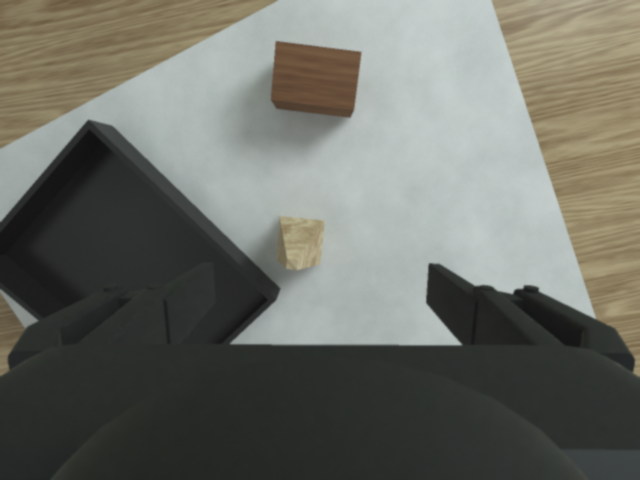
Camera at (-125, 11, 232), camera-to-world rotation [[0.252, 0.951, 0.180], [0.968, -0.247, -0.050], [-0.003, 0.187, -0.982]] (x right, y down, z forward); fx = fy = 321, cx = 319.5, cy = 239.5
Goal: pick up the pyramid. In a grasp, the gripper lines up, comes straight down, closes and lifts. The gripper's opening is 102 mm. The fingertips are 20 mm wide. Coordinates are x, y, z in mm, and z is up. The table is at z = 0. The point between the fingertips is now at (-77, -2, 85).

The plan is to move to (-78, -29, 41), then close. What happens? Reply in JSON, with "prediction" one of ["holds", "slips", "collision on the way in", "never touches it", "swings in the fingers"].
{"prediction": "holds"}

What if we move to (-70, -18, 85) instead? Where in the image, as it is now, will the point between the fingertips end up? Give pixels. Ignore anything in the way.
(290, 304)

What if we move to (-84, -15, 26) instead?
(298, 249)

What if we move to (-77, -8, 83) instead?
(307, 285)

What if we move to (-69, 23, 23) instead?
(359, 255)
